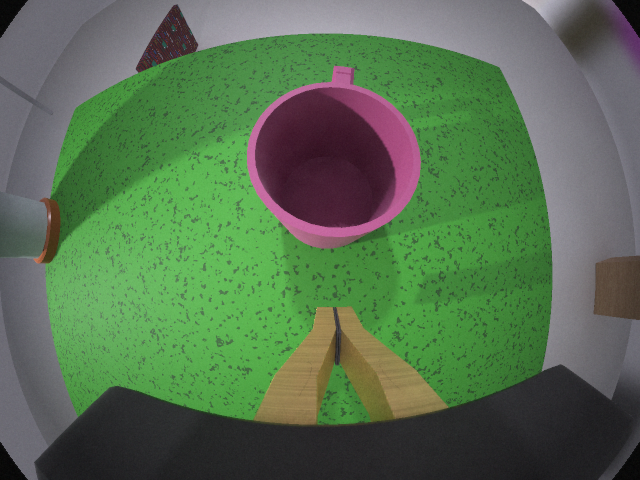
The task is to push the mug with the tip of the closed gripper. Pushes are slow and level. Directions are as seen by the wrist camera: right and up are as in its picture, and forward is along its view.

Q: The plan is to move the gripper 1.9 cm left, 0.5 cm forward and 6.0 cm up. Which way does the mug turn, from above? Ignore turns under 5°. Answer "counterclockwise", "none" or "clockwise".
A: clockwise
